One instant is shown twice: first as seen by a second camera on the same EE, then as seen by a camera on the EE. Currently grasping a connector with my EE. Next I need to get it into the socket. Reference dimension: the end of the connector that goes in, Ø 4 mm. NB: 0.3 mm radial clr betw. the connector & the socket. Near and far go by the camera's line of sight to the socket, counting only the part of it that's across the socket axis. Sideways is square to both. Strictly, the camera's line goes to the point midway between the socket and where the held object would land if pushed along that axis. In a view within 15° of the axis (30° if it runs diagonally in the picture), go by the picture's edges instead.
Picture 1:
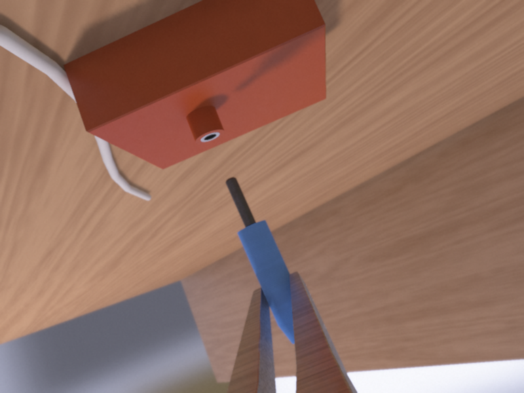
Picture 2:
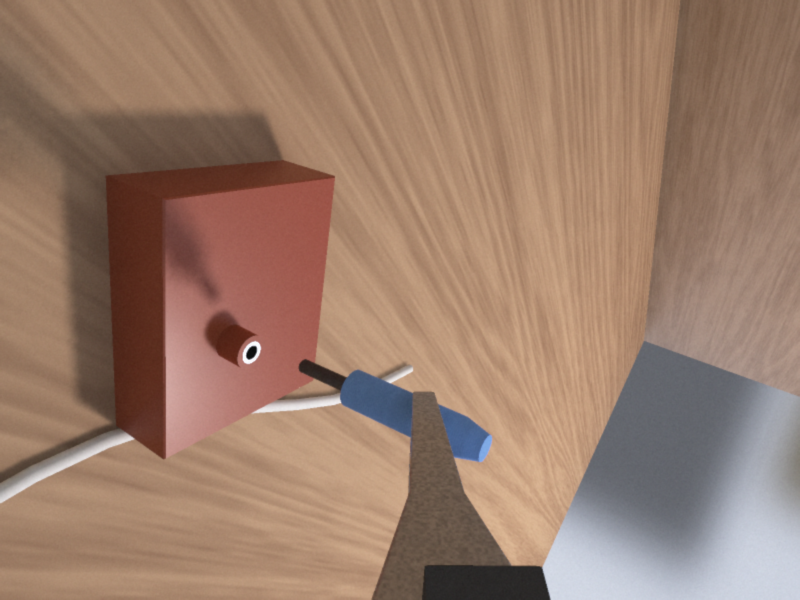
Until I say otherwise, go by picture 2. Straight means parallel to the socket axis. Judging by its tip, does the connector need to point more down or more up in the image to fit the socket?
up
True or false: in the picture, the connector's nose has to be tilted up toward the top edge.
True
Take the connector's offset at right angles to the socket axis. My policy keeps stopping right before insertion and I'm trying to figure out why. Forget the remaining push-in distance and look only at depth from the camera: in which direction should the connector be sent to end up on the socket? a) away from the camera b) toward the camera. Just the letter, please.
b
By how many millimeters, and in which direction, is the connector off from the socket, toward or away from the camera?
3.9 mm away from the camera
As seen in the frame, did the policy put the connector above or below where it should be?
Above
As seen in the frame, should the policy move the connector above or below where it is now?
Below
